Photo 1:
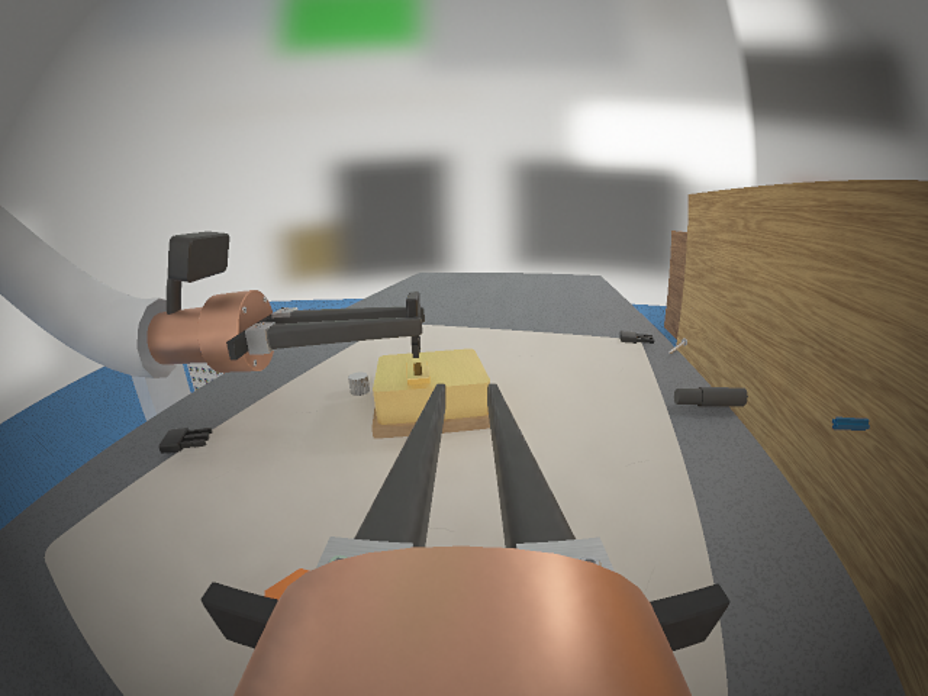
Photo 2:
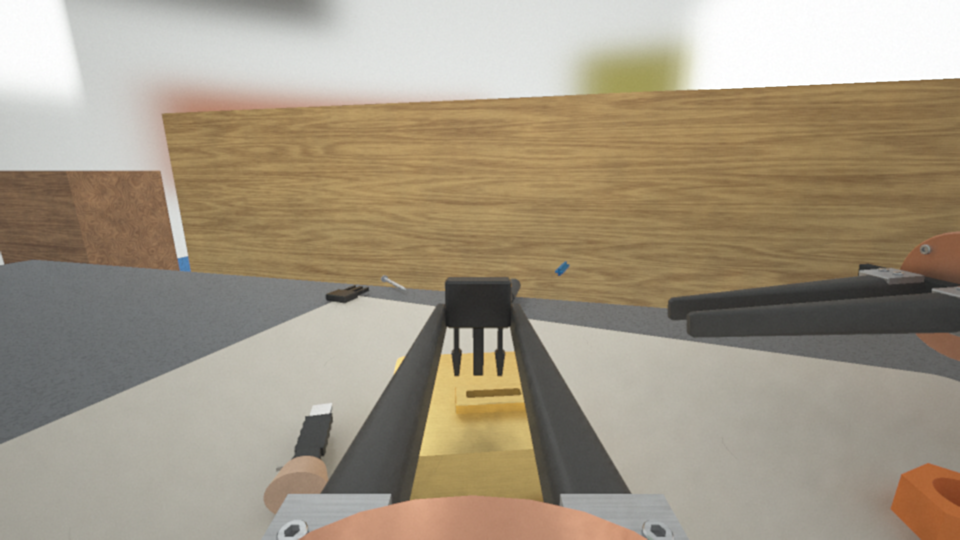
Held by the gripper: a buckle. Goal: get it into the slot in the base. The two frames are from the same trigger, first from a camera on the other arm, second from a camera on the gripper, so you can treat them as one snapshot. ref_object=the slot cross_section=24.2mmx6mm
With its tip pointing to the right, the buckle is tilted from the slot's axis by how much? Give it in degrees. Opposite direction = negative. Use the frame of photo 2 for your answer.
0

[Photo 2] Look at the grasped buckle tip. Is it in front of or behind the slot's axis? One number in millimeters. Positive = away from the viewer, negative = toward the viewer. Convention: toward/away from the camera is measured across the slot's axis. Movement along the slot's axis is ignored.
-0.4
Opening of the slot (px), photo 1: [417, 368]
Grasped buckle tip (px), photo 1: [416, 353]
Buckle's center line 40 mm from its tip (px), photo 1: [412, 298]
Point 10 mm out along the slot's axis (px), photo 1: [416, 355]
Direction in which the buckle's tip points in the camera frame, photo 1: [0.03, 0.94, 0.34]
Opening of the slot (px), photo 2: [493, 392]
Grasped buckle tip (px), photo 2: [478, 373]
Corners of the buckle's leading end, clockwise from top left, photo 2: [454, 370], [501, 370], [502, 376], [454, 376]
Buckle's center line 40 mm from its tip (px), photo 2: [478, 284]
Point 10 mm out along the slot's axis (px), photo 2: [493, 372]
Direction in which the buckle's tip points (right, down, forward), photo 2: [0.00, 0.97, 0.24]
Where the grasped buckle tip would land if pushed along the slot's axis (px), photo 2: [478, 393]
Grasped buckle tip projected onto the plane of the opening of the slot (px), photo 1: [417, 365]
